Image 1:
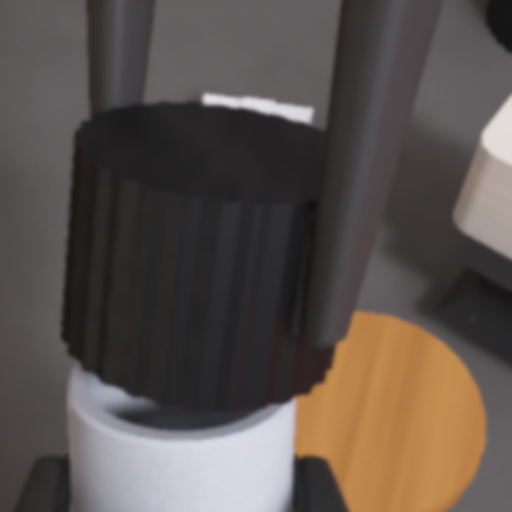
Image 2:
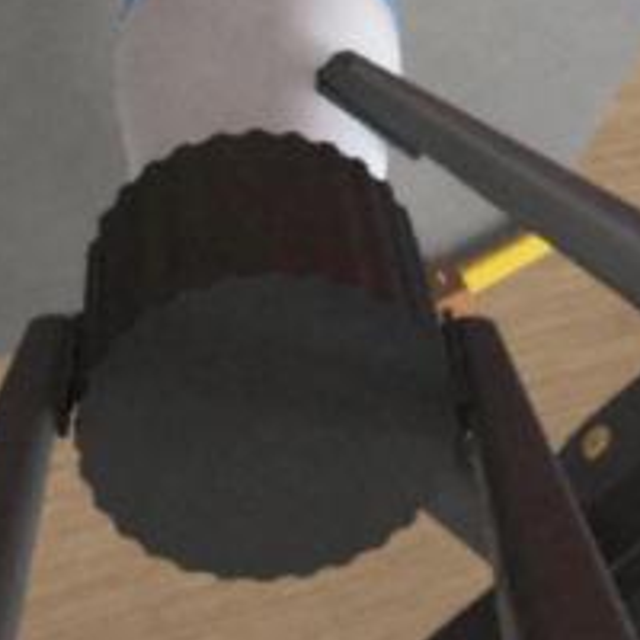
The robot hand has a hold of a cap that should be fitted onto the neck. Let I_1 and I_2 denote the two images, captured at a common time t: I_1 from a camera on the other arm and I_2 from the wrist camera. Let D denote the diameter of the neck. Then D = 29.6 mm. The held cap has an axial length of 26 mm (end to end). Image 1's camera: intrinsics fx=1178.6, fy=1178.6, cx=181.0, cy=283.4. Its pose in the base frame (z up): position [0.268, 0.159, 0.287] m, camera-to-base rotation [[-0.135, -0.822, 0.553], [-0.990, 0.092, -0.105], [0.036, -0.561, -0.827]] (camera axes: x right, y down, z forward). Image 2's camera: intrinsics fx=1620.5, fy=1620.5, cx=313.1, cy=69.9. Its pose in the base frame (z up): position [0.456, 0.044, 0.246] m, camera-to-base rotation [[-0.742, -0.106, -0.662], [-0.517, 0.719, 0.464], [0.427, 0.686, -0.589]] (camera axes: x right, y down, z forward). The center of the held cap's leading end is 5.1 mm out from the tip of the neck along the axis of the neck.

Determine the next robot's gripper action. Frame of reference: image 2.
Tilt the cap's rear end 3° left and 5° away from the camera, pivoting on its leading end. Move the cap 2.7 mm away from the camera. Then push it straight on.
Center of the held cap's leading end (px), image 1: [197, 338]
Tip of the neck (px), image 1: [181, 379]
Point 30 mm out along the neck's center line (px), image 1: [181, 160]
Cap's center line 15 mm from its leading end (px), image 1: [211, 232]
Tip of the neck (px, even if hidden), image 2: [256, 266]
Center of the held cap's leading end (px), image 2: [254, 276]
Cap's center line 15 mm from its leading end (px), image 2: [262, 362]
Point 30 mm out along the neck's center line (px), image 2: [253, 467]
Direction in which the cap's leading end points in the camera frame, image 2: [-0.09, -0.44, 0.89]
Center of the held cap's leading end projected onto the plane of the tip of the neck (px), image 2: [254, 246]
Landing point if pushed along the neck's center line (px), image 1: [197, 372]
